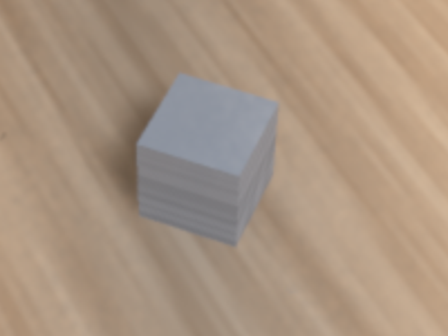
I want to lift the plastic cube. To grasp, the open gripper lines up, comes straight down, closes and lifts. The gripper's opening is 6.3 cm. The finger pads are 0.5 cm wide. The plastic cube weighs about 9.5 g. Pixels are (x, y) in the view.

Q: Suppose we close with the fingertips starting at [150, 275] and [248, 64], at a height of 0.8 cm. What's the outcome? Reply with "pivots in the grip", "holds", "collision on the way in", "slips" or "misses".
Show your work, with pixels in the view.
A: Way in: clear.
The fingers overlap it by 1.4 cm from their tips.
Width at the pads: 2.1 cm
Once gripped, the pads press on it head-on.
Weight: about 9.5 g
Center of mass: [207, 160], 0.2 cm horizontally from the middle of where it's gripped
The pads can hold that.
Answer: holds
